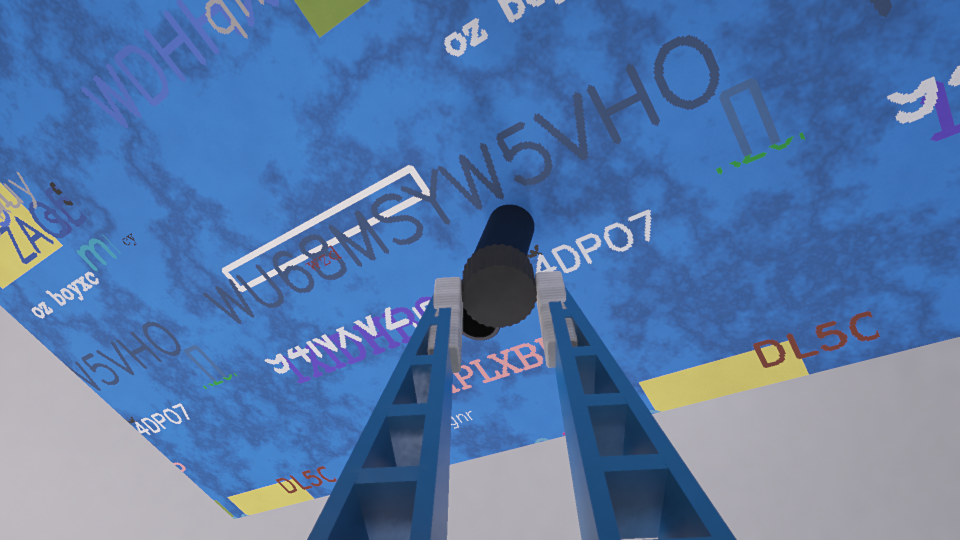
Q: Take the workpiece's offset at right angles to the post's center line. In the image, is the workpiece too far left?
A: No

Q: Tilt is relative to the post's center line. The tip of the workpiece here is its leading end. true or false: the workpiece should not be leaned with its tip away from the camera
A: true

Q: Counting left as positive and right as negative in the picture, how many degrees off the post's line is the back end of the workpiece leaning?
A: -12°

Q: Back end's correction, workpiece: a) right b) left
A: b

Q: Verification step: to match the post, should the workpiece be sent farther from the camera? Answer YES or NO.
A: YES
